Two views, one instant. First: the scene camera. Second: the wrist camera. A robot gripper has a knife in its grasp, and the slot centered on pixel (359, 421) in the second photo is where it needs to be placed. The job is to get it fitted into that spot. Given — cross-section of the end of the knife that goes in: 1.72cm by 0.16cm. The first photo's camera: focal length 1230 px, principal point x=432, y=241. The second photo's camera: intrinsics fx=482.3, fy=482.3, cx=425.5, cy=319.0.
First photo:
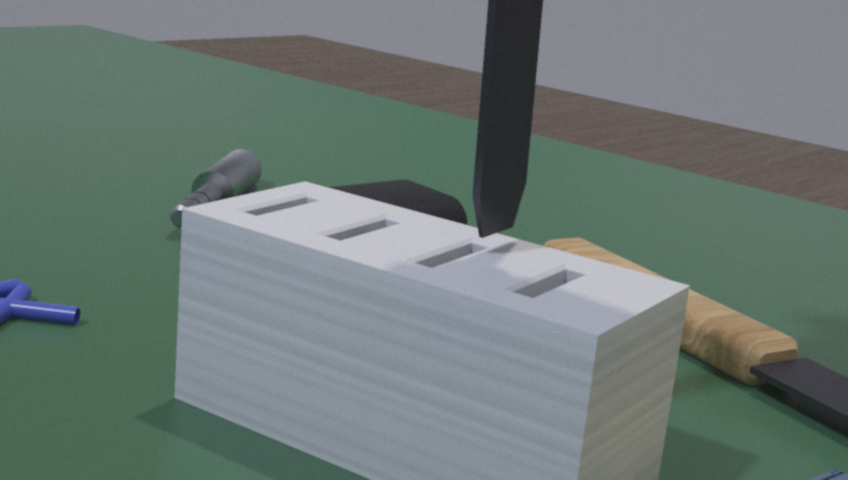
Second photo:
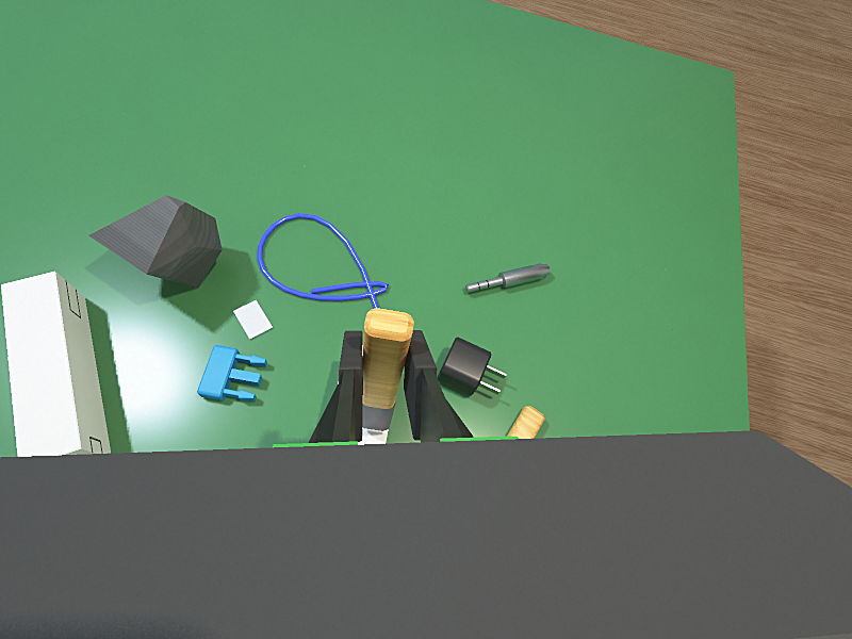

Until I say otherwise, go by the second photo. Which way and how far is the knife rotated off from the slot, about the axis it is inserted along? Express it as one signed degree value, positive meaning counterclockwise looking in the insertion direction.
+2.0°
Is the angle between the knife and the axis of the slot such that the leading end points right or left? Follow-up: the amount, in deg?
0.7° left
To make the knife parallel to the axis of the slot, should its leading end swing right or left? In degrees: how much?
0.7° right
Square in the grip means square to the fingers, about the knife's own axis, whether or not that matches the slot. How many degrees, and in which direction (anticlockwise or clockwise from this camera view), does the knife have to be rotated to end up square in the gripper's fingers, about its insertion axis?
10.1°, anticlockwise
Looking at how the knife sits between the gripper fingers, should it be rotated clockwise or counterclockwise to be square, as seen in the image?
Counterclockwise
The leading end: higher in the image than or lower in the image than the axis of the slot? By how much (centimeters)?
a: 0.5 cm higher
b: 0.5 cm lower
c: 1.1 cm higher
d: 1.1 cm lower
b
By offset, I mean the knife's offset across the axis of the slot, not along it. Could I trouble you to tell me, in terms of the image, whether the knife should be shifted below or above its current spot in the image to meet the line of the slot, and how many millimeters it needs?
Above, 5 mm
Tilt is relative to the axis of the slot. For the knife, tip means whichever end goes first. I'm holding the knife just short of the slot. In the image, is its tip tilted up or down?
Down
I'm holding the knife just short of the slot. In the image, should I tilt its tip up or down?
Up
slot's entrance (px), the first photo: x=452, y=252
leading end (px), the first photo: x=496, y=232
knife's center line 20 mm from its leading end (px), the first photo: x=505, y=122
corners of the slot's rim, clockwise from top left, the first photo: x=410, y=260, x=472, y=239, x=491, y=244, x=430, y=266
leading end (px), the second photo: x=373, y=429
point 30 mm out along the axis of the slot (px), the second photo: x=359, y=409
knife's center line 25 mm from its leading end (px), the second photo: x=375, y=417
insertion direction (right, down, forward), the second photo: [-0.12, 0.42, 0.90]
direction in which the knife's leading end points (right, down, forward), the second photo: [-0.13, 0.45, 0.89]
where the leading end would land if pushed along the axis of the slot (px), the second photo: x=373, y=430
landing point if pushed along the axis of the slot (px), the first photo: x=494, y=247
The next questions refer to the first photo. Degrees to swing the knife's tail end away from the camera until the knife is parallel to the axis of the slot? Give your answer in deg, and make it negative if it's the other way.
-1.3
